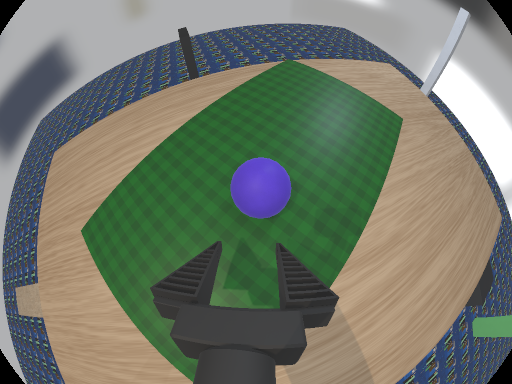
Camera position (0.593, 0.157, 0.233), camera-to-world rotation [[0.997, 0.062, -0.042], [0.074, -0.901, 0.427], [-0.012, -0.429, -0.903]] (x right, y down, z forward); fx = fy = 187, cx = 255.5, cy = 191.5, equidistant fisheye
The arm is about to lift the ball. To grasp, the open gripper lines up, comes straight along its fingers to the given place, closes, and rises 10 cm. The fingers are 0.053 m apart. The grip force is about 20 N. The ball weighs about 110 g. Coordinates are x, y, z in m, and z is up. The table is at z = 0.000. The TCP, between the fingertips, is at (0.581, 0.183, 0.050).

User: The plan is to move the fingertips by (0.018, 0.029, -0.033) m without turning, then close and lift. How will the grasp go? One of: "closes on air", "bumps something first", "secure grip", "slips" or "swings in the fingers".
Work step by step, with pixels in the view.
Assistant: Open fingertips: (245, 227) and (289, 228)
Their height above the table: 0.017 m
Way in: clear.
Between the pads: nothing. They close 0.007 m to the side of it.
Answer: closes on air

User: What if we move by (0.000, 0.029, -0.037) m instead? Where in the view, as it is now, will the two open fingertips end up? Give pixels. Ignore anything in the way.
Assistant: (230, 226) and (274, 227)
